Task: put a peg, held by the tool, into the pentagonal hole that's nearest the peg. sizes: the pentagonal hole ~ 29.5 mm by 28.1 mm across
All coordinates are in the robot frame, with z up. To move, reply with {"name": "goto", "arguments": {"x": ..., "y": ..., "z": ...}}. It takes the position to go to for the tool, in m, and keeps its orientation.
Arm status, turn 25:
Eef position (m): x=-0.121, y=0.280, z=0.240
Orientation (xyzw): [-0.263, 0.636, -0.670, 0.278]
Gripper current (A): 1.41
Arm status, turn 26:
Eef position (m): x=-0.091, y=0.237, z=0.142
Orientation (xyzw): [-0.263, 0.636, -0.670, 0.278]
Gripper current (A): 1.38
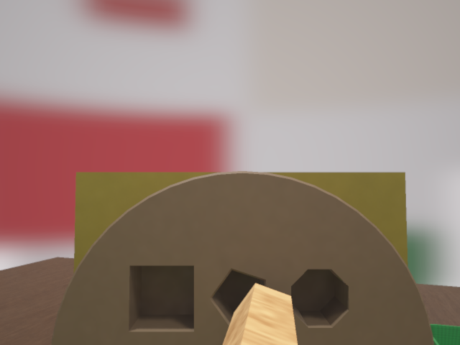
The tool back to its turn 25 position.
{"name": "goto", "arguments": {"x": -0.121, "y": 0.280, "z": 0.240}}
